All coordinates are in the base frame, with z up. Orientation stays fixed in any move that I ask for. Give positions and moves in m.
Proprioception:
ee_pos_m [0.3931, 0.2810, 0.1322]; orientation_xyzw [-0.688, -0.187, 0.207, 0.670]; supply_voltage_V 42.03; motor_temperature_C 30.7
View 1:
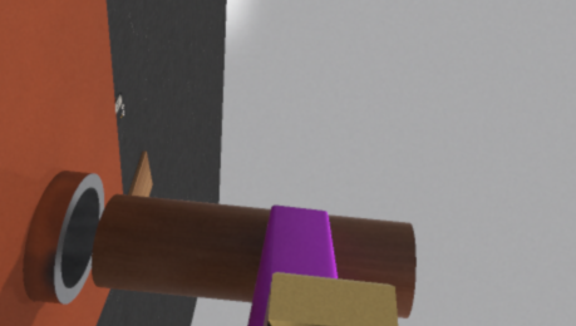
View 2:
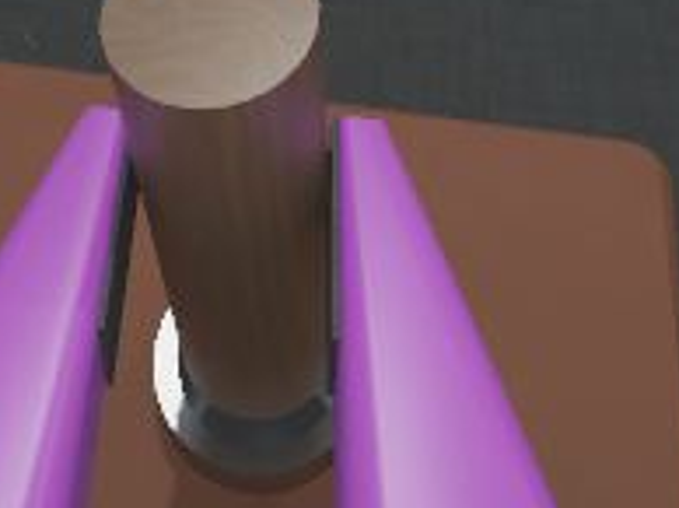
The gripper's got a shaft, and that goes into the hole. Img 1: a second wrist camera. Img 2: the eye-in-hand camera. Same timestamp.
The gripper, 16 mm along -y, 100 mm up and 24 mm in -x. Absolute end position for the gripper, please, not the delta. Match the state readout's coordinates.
[0.3691, 0.2650, 0.2322]
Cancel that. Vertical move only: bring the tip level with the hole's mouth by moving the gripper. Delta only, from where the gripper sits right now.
[0.0000, 0.0000, -0.0065]
